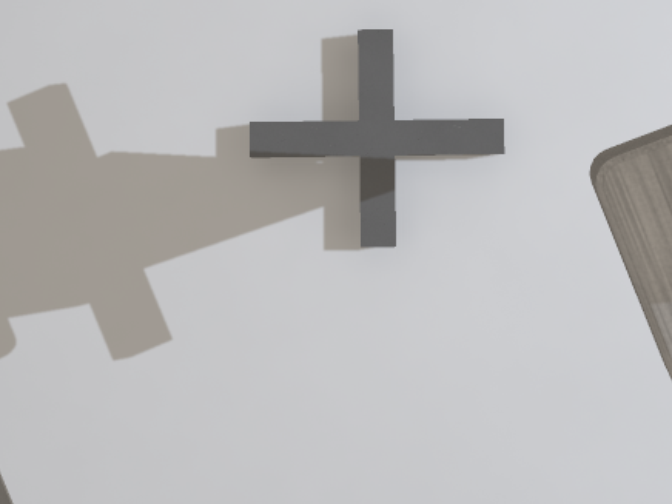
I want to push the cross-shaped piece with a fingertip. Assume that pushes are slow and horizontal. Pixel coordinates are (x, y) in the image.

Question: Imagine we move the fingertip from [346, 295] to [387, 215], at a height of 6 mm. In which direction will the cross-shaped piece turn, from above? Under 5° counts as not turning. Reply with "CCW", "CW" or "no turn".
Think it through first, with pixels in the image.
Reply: In the image, it goes mostly up.
The center of mass is at [376, 138].
The push's line passes right of the center of mass.
Pushing up, right of the center of mass, turns it counterclockwise.
Answer: CCW
